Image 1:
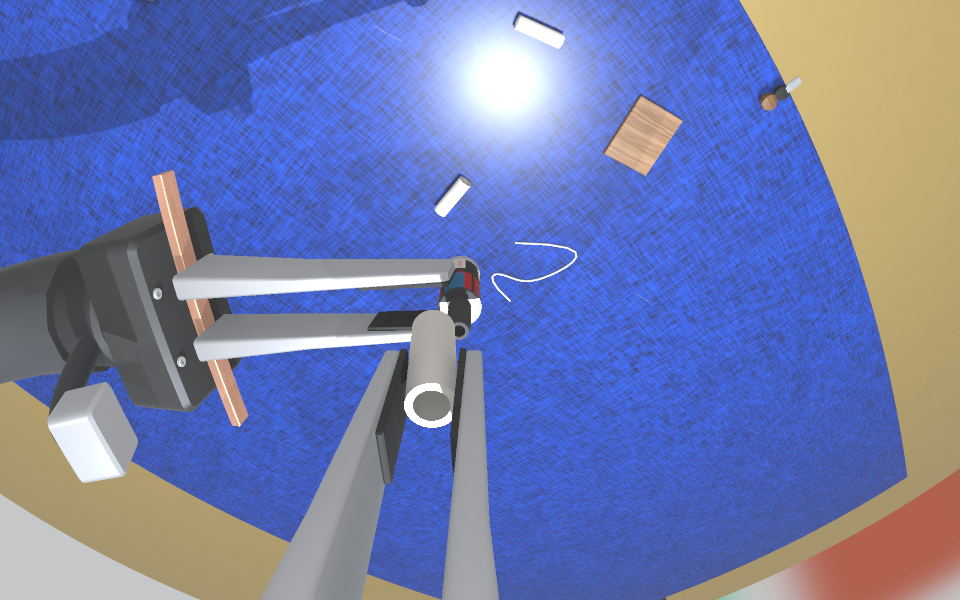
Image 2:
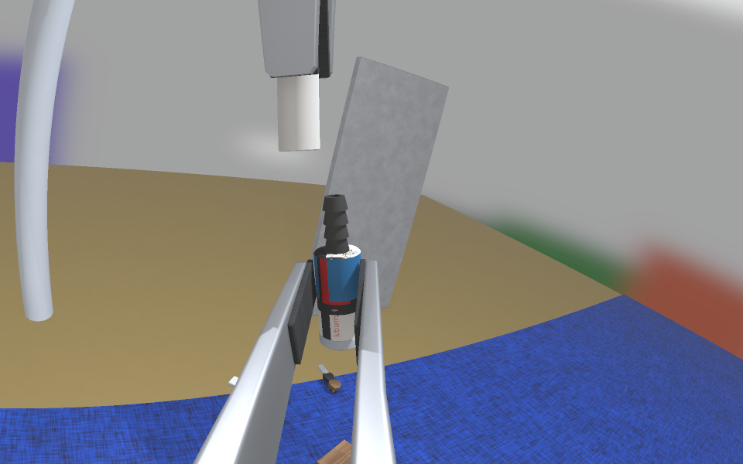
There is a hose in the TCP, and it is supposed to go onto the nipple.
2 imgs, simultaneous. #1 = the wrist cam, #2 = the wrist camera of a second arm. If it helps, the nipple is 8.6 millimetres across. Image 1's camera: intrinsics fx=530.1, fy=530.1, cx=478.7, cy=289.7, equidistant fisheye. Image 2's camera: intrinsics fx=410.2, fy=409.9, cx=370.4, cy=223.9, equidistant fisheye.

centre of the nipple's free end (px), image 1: (458, 331)
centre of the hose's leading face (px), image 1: (433, 328)
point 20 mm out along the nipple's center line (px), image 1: (457, 361)
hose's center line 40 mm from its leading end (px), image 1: (431, 405)
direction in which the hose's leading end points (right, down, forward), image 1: [-0.06, -0.39, 0.92]
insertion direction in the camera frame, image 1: [-0.02, -0.39, 0.92]
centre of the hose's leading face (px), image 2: (299, 150)
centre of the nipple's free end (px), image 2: (334, 196)
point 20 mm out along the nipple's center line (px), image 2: (332, 135)
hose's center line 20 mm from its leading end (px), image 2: (297, 87)
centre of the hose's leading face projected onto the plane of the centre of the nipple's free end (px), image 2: (301, 200)
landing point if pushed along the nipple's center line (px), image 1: (436, 307)
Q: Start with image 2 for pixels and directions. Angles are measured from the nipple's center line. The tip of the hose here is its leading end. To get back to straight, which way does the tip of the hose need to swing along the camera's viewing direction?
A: Away from the camera
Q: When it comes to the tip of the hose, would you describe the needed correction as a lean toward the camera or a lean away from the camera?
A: Away
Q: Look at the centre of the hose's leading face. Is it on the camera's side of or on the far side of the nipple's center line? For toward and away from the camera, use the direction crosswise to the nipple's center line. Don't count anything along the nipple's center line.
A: camera's side
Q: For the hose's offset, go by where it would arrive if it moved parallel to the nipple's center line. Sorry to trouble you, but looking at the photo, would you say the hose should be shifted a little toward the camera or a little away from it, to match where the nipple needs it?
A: away
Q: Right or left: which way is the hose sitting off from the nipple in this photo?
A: left
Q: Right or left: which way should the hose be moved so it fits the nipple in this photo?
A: right
